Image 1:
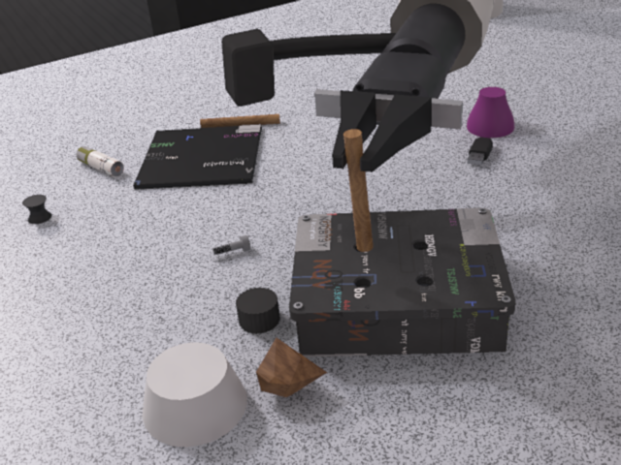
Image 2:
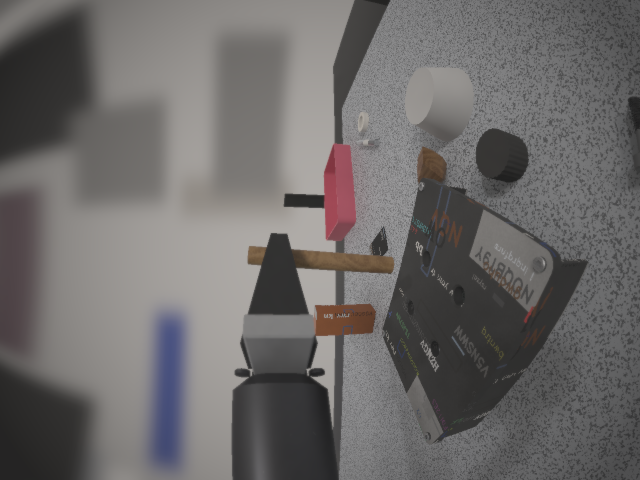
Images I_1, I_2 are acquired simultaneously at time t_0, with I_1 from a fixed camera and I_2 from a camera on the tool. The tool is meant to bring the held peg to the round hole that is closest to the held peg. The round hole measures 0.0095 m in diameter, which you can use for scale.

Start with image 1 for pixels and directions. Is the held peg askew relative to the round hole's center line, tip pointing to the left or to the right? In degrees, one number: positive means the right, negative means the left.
3
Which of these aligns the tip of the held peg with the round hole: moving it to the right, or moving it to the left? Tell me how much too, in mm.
left, 2.0 mm
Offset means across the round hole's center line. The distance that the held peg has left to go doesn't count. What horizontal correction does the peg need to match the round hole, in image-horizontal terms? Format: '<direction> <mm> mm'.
left 2.0 mm
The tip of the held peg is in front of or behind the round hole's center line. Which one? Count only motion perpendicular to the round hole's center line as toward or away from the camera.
behind
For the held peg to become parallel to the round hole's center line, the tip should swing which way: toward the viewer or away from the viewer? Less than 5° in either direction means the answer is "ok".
ok
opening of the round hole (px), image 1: (363, 282)
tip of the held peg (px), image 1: (365, 247)
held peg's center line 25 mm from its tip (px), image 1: (361, 211)
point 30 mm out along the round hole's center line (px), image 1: (361, 240)
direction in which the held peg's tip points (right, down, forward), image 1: [0.13, 0.81, 0.58]
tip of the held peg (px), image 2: (390, 265)
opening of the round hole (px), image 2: (425, 259)
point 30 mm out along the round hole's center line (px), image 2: (377, 258)
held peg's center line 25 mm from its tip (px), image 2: (345, 262)
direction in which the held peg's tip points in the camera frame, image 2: [0.99, 0.08, 0.15]
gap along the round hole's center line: 23.0 mm
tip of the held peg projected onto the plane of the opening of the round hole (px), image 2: (426, 264)
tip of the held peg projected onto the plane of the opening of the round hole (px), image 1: (366, 278)
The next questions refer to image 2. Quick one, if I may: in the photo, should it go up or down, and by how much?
Up, 3.4 mm
